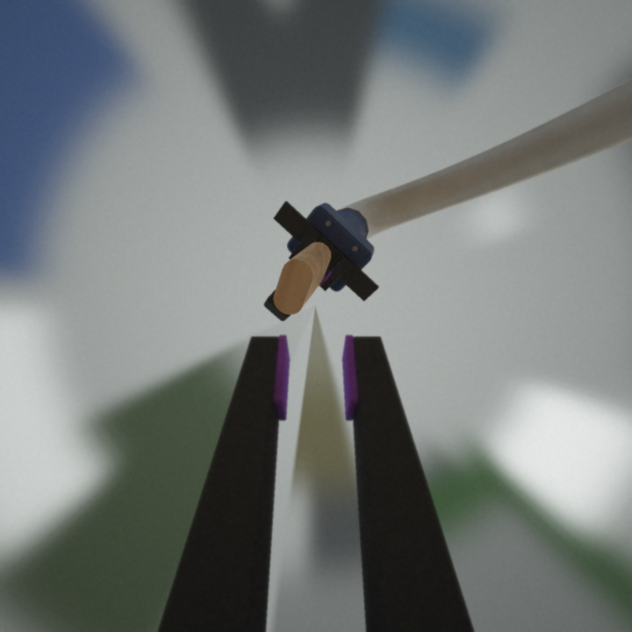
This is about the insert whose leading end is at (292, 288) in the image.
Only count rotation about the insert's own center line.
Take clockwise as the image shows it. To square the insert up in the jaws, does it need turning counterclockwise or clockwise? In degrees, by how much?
20° clockwise
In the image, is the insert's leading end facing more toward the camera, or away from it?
Toward
